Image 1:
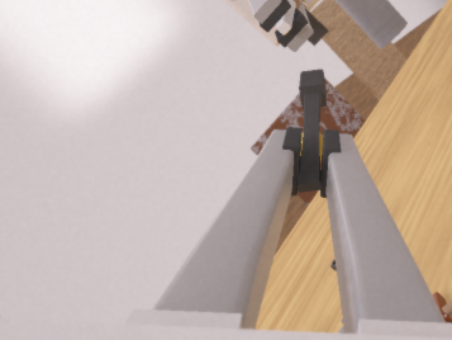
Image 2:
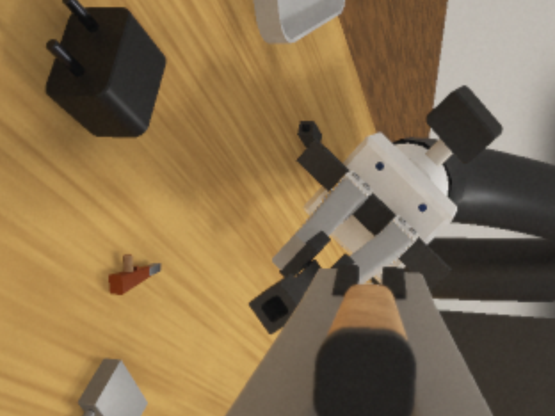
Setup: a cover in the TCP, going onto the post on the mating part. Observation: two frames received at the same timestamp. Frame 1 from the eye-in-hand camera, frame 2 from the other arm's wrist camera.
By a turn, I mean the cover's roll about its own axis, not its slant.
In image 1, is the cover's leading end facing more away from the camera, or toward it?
Away

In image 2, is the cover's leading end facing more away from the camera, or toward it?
Toward

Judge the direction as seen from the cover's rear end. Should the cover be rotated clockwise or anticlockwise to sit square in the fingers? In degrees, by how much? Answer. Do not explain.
Clockwise, 12 degrees

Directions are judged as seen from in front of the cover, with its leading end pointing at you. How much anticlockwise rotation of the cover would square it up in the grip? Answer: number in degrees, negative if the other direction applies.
12

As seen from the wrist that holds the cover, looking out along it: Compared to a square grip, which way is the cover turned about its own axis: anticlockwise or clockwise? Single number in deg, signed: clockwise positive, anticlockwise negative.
-12

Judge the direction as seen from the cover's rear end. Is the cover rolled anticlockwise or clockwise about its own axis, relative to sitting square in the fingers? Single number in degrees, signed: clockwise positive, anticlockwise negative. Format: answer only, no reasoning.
-12
